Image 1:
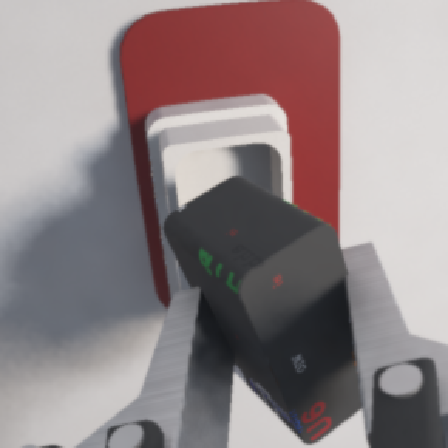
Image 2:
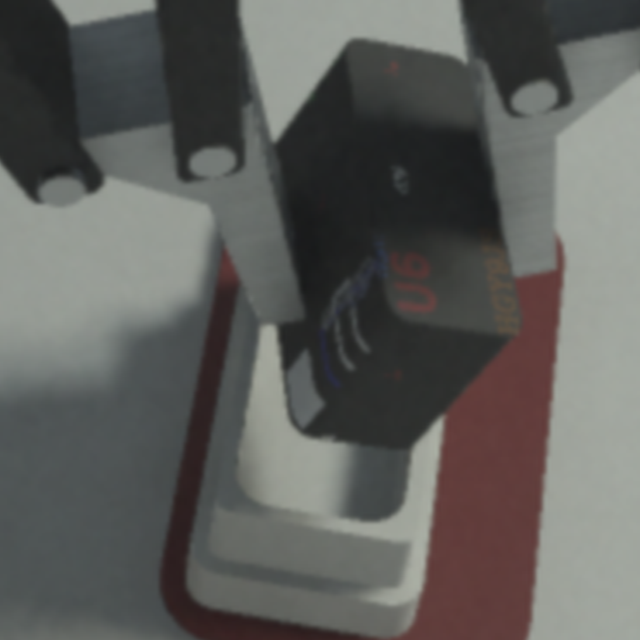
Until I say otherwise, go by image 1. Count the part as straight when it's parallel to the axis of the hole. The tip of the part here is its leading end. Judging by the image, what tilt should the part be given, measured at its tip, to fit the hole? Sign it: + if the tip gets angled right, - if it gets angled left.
19°
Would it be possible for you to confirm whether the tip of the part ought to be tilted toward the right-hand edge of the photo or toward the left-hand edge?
It ought to be tilted toward the right-hand edge.
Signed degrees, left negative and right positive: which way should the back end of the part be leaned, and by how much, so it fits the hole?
-19°
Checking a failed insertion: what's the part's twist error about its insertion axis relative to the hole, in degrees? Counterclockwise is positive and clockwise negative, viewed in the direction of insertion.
16°
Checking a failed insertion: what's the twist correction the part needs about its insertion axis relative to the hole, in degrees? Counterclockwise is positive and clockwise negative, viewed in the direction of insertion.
-16°
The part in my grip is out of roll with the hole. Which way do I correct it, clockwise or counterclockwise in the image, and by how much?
Clockwise, by 16°.
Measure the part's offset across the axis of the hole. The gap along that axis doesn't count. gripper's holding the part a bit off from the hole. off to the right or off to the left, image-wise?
to the left
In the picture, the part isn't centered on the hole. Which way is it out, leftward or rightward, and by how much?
Leftward, 1.9 mm
